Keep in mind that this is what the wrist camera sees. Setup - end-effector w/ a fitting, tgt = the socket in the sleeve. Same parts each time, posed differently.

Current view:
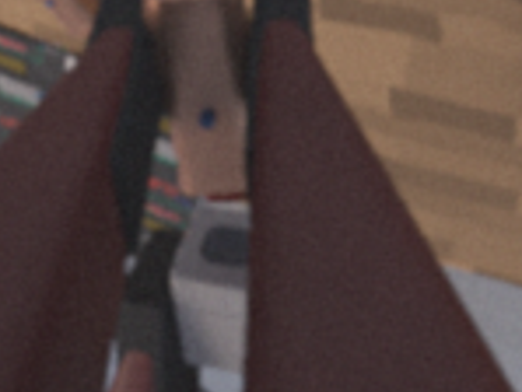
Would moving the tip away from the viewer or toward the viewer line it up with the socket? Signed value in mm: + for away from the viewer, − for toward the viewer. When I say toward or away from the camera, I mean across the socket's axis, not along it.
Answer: -3.4
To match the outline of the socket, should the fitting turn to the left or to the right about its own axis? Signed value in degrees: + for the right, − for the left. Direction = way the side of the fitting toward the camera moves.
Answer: -13.4
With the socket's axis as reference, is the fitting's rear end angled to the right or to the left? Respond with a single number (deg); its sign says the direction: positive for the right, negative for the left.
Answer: -2.4
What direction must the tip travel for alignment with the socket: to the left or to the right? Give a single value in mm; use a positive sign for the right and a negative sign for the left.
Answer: -1.3
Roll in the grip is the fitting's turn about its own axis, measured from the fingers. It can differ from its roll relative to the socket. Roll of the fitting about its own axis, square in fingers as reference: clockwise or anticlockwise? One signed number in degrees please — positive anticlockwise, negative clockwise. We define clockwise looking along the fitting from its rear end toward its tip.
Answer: 0.0
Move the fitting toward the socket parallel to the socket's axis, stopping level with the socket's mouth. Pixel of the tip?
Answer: x=233, y=227
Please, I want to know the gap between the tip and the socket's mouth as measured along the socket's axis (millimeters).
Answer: 10.4 mm

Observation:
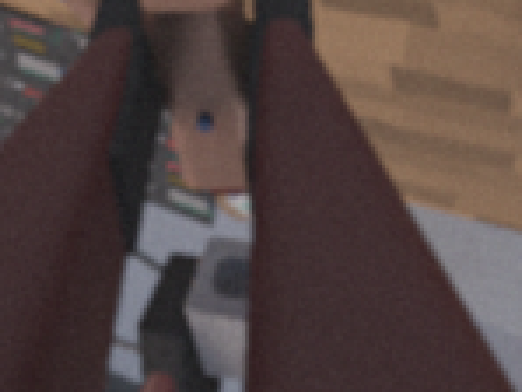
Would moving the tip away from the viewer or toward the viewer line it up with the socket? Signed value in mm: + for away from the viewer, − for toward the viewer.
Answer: -2.1
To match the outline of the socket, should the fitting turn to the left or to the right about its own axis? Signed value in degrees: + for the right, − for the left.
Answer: -7.9
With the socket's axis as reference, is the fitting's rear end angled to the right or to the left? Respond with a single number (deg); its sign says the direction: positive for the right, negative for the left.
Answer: -0.3
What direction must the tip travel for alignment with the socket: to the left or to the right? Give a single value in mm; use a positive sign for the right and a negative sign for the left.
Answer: -2.8
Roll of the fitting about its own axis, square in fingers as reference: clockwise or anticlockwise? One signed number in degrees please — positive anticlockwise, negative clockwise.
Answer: -5.0
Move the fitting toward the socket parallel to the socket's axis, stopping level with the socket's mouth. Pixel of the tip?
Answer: x=250, y=262
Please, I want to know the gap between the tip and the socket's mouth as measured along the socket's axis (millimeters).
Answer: 27.0 mm

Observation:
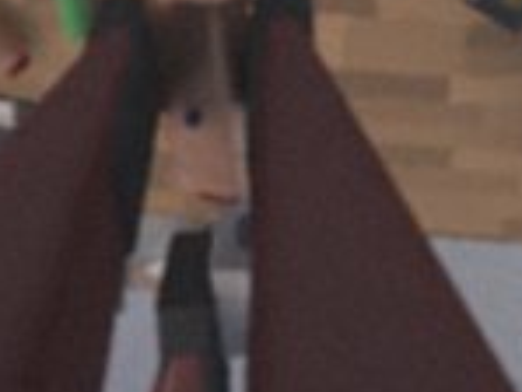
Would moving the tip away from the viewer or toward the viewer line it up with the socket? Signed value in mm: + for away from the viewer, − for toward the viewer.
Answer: -2.8
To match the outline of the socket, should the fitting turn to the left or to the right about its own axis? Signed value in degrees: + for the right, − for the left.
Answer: 16.8
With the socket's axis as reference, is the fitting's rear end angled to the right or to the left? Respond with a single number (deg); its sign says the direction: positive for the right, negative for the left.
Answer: 0.0
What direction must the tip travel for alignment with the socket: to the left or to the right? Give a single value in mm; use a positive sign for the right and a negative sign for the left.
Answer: 6.2
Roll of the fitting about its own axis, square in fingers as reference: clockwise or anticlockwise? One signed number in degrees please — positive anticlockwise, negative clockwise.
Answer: -16.8
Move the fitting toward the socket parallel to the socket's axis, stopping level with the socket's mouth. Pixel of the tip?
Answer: x=226, y=222
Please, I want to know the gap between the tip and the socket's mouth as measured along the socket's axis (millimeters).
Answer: 9.2 mm

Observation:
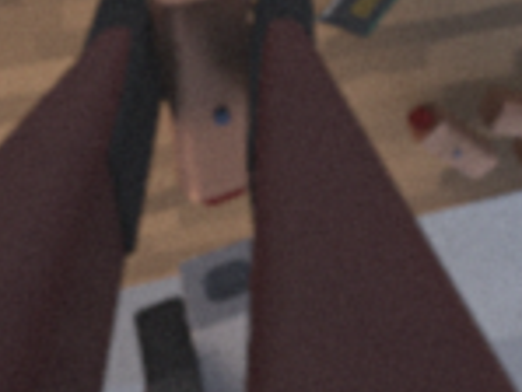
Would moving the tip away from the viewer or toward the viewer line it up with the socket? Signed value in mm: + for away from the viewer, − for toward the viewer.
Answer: 2.8
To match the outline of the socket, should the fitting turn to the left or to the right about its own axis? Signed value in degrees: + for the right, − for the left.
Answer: 0.0
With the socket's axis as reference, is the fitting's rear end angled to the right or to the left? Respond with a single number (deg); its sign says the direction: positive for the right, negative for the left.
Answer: 0.0
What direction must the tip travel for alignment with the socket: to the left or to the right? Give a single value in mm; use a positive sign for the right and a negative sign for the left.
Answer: -1.2
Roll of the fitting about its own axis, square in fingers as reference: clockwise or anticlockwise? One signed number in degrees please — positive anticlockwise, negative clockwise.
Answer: 19.6
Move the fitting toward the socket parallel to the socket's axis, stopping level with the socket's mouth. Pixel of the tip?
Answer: x=235, y=292
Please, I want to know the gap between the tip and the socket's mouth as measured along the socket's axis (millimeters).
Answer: 28.0 mm

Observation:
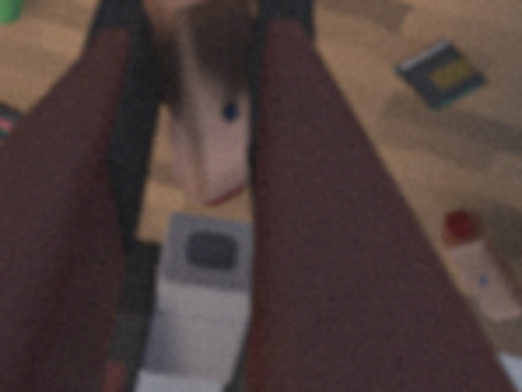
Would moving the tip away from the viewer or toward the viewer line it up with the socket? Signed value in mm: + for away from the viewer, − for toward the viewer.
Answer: -0.7
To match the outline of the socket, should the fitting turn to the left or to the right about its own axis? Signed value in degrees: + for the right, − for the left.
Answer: -31.4
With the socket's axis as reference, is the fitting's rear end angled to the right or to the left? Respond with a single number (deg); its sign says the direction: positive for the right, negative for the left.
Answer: -15.2
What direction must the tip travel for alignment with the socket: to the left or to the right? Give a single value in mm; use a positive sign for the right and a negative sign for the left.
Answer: 1.1
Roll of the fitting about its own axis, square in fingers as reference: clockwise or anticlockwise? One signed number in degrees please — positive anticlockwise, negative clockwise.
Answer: 31.4
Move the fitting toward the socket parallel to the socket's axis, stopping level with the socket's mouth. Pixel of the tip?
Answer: x=207, y=245
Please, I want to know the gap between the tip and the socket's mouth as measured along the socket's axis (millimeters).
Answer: 14.6 mm

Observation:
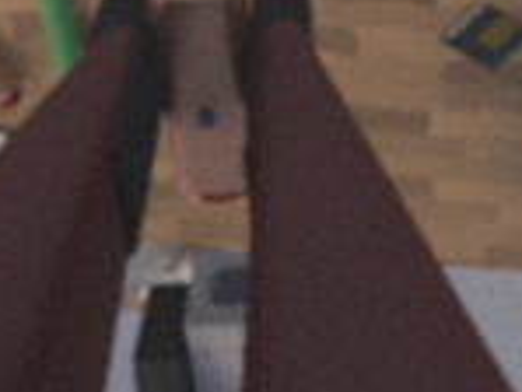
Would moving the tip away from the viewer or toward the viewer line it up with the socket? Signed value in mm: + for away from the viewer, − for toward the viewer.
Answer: 0.0
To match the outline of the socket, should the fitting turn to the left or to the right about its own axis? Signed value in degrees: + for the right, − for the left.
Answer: 0.0
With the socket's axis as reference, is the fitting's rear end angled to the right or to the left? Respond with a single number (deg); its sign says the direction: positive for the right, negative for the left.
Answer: 0.0
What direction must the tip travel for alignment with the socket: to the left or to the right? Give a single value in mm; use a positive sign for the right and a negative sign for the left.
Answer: 0.0
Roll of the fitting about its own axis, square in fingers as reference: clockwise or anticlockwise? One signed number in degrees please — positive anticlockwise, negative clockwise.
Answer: 0.0
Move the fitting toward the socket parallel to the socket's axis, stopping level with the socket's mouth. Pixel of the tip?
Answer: x=234, y=285
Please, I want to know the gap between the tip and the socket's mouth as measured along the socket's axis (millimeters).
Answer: 26.5 mm

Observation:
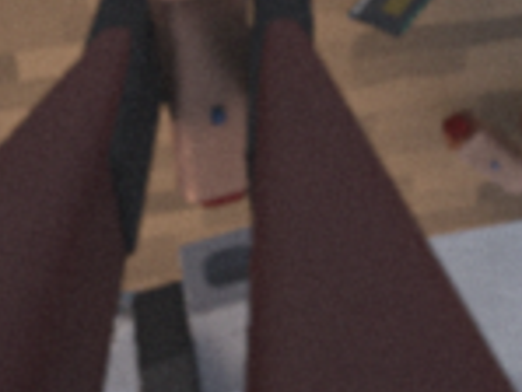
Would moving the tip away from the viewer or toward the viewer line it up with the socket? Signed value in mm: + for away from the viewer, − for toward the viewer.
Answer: -0.4
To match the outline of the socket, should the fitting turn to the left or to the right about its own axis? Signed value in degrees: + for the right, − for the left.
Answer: 0.0
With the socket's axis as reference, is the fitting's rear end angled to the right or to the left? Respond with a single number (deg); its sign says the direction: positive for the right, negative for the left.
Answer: 0.4
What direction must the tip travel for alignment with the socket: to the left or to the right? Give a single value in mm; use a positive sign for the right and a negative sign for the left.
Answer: -0.4
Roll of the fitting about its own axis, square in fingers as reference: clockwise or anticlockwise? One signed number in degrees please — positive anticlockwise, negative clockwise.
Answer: 15.4
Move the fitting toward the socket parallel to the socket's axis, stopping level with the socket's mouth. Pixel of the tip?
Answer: x=231, y=263
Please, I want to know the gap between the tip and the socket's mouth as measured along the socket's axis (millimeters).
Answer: 18.1 mm

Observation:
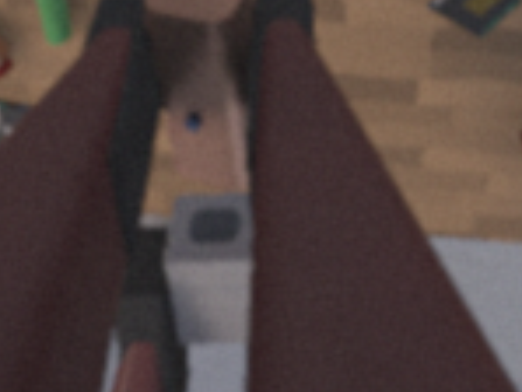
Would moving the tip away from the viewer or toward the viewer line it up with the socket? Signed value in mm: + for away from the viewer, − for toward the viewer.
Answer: 2.4
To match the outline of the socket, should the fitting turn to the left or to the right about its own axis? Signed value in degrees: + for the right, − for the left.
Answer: 18.3
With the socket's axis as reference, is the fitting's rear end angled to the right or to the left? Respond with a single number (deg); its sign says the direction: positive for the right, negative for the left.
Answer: -1.0
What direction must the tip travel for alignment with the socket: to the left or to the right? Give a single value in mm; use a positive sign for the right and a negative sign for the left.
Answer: -2.9
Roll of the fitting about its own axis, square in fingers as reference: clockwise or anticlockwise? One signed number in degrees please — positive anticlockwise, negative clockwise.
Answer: -18.3
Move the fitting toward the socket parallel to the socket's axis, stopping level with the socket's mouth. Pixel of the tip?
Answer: x=230, y=233
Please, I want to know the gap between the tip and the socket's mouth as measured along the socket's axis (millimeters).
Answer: 16.2 mm
